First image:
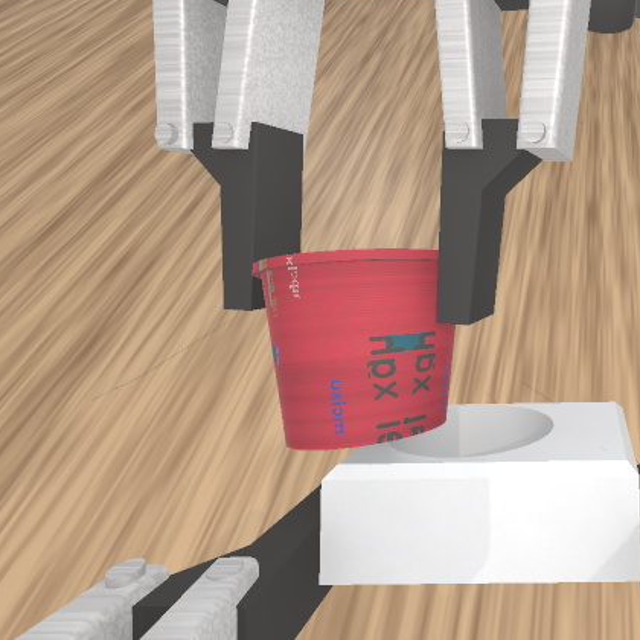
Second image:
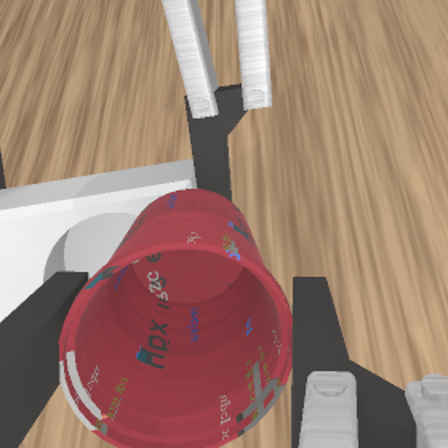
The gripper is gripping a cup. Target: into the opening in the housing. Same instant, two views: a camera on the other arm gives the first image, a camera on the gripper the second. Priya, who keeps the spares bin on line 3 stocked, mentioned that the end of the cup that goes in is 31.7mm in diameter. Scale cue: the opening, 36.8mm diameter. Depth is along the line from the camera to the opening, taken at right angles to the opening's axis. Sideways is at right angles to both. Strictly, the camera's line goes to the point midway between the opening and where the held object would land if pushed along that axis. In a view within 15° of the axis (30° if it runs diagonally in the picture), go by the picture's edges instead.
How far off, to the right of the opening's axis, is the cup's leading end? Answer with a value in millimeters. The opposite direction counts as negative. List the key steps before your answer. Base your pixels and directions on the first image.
Leading end at (370, 429), opening at (473, 427)
Gap along the axis ≈ 1.9 mm
Pushed straight in, it lands at (370, 438)
Its miss has a component of 103.0 px to the left
Scale that way ≈ 4.74 px/mm
Offset = 103.0 / 4.74 = 21.7 mm
Answer: -21.7
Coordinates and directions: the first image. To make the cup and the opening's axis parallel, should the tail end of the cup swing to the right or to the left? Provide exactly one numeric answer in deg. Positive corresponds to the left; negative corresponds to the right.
-2
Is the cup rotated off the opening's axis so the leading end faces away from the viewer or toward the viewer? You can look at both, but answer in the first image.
Toward
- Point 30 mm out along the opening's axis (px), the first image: (472, 295)
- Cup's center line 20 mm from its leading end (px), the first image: (369, 335)
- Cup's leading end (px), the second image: (190, 247)
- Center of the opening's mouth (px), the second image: (115, 282)
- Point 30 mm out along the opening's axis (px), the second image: (75, 362)
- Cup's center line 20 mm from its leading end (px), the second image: (185, 297)
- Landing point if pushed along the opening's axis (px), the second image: (191, 243)
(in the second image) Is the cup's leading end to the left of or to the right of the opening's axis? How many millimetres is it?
14.6 mm right
